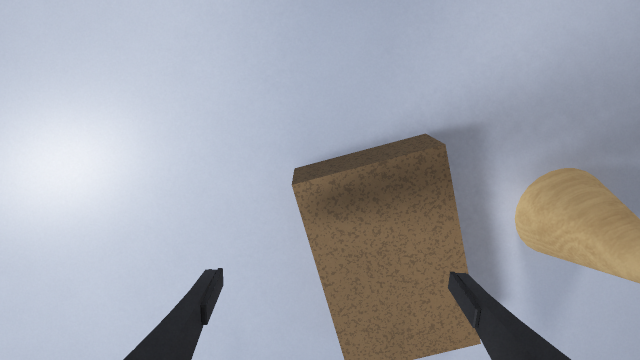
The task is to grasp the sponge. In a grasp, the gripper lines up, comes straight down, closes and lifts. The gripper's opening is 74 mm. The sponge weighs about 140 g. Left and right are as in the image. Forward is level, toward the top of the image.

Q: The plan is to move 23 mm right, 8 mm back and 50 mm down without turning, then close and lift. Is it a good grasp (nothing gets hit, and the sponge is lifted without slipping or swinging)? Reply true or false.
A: true
